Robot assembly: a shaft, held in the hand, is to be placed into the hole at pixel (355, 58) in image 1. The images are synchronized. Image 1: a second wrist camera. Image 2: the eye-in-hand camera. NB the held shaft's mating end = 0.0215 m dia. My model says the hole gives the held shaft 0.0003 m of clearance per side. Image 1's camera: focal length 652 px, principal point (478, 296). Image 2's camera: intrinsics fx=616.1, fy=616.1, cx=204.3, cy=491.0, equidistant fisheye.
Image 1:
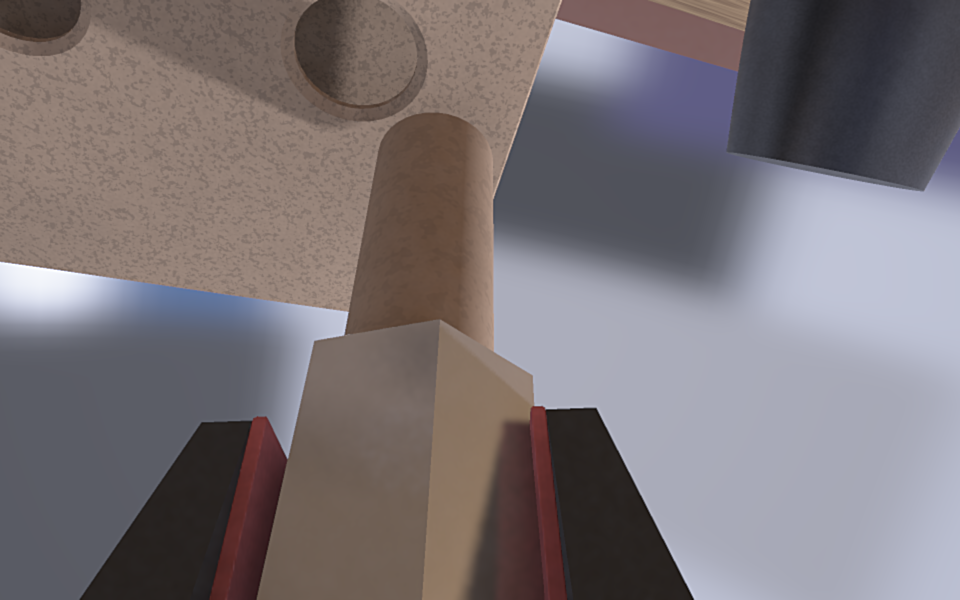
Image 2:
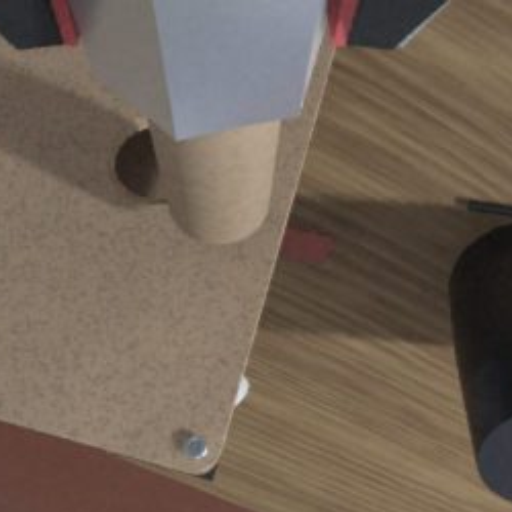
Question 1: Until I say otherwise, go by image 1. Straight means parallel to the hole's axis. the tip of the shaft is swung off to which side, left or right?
right
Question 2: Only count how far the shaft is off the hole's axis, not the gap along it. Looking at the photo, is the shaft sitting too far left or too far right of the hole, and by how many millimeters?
Too far right, 16.4 mm
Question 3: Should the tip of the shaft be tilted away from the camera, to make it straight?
Yes
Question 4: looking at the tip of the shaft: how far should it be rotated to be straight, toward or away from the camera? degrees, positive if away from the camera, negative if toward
+1.8°
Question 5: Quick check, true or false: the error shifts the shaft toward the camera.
False
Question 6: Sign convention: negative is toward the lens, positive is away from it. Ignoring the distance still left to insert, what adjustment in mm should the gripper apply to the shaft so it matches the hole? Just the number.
-13.2
